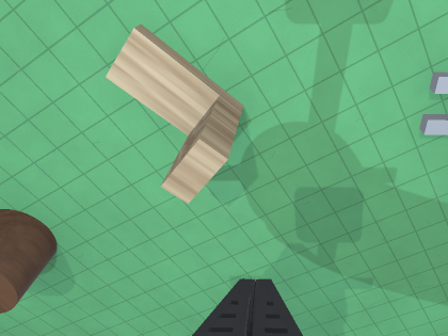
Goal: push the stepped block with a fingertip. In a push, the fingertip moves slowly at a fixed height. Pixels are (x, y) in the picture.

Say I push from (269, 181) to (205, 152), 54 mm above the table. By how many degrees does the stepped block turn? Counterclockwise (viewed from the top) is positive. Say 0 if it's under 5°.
0
